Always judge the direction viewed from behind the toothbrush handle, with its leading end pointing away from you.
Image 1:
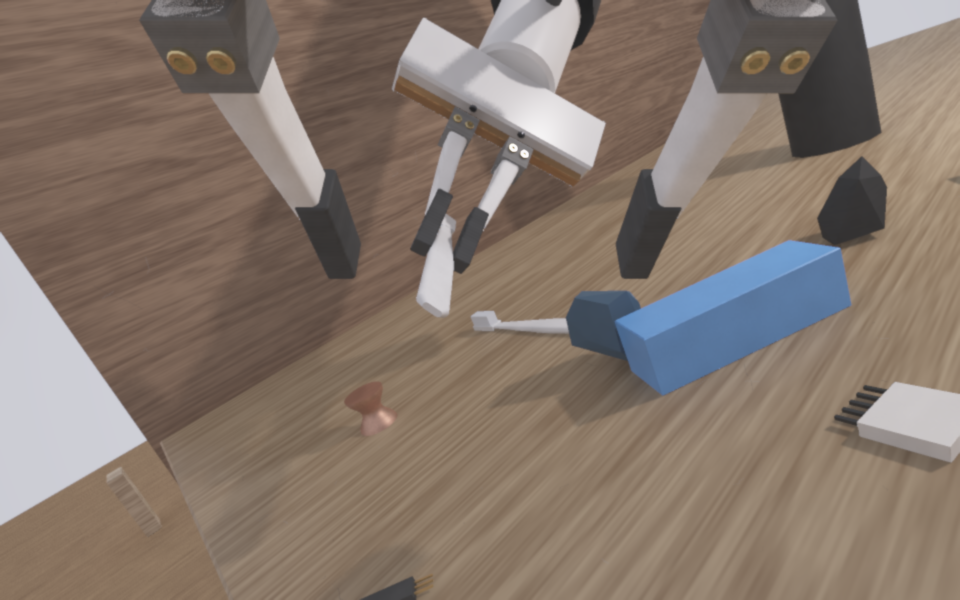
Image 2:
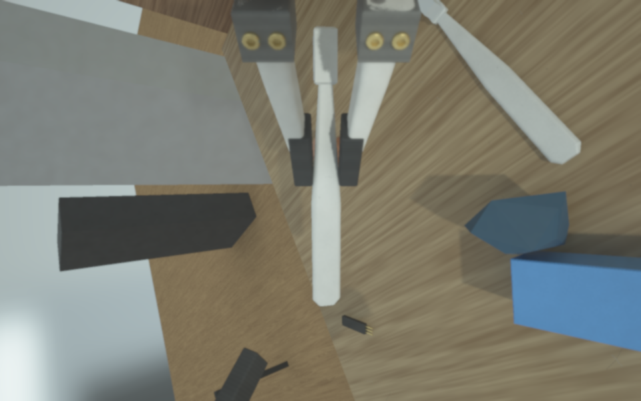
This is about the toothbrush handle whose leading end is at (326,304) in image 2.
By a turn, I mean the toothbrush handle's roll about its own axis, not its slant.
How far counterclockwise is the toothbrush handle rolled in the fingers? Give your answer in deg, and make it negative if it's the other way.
+10
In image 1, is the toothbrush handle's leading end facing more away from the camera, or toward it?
toward
